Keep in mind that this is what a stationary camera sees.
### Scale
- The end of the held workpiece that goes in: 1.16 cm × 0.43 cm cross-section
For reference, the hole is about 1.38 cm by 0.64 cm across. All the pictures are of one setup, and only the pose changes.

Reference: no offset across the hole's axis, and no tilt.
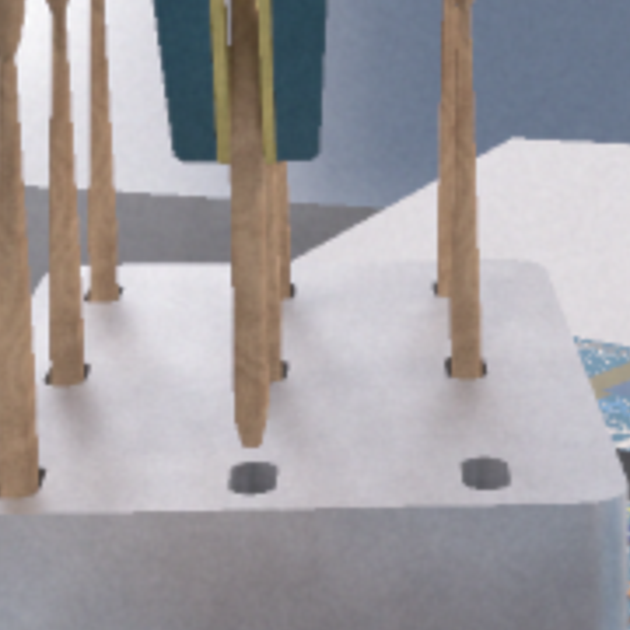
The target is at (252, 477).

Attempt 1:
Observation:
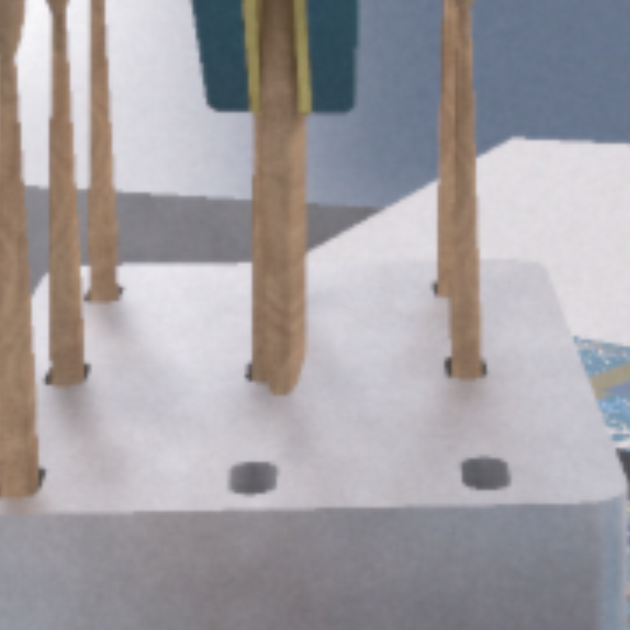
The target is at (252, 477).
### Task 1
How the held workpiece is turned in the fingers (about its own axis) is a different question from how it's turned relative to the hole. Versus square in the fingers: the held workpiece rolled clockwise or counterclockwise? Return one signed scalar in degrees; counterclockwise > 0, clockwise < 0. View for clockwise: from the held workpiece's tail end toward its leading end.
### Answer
-6
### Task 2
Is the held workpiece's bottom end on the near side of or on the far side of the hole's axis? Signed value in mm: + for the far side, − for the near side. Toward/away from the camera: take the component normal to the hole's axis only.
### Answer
4.4
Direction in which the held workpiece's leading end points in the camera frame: [-0.01, 0.99, 0.11]

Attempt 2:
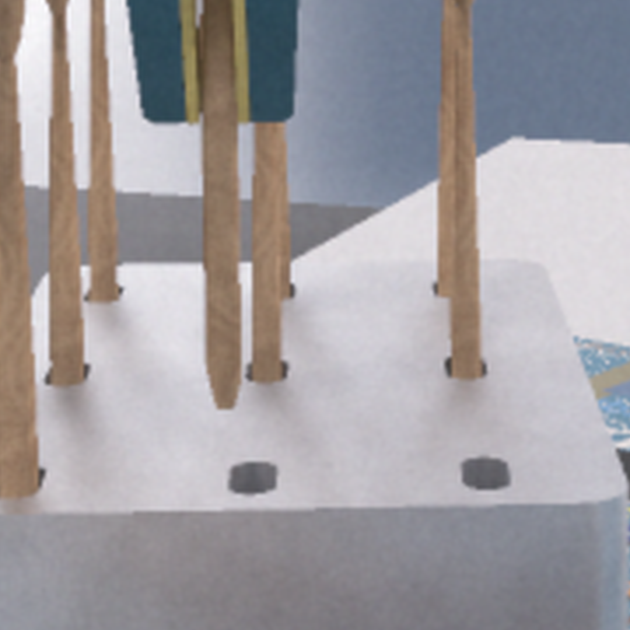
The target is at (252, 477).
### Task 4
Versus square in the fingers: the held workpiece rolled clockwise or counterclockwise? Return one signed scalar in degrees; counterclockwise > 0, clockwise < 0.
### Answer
7
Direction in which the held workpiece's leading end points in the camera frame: [0.01, 0.99, 0.11]

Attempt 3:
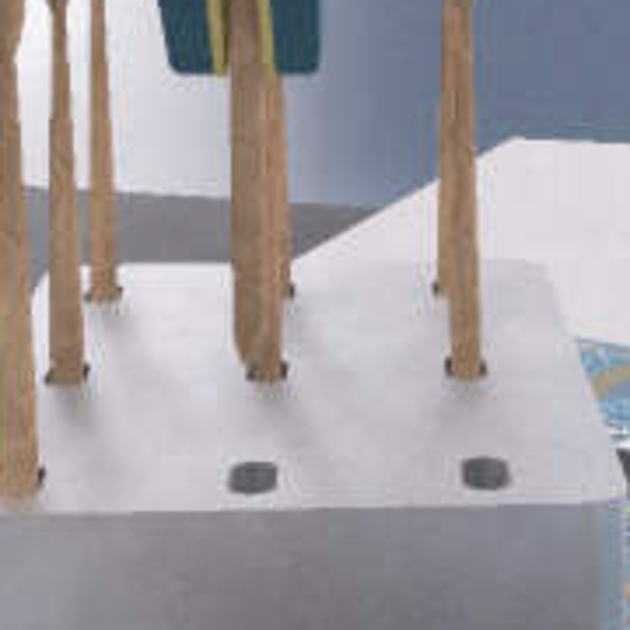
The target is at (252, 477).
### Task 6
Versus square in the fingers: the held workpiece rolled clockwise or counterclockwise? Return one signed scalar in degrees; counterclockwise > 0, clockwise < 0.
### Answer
5
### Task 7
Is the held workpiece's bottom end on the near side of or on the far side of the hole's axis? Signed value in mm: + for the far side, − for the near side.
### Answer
-0.8
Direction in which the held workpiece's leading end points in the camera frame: [0.00, 0.99, 0.11]

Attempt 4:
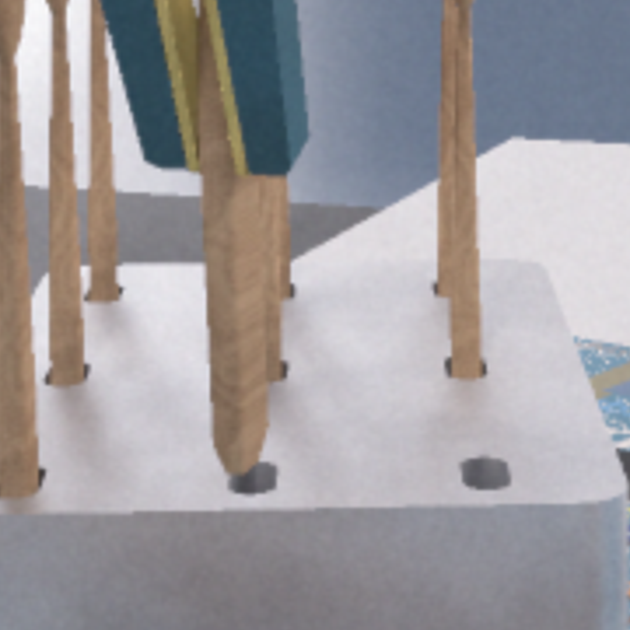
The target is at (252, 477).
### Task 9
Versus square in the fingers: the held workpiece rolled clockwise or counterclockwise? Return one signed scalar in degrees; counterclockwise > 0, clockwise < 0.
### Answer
0
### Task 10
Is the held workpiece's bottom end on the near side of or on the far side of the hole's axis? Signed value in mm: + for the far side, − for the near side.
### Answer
-15.8
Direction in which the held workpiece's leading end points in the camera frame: [0.03, 0.99, 0.11]
